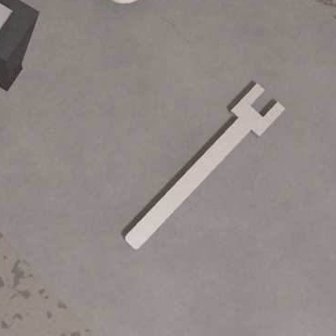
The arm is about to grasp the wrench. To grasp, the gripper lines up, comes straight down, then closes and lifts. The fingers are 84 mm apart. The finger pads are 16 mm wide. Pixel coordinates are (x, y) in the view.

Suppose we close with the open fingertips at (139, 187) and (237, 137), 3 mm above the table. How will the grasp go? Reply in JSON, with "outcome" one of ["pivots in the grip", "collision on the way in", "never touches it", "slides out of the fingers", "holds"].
{"outcome": "collision on the way in"}
